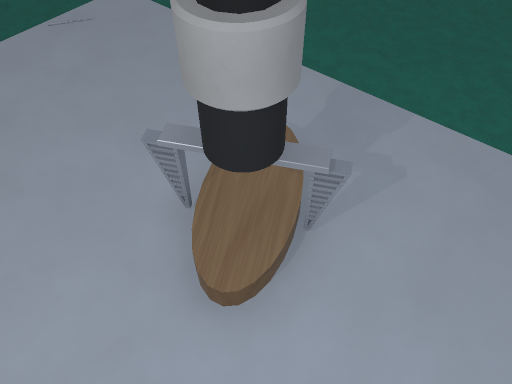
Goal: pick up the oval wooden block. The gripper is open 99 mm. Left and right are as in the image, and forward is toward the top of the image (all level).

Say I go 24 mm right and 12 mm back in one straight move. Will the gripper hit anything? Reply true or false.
true
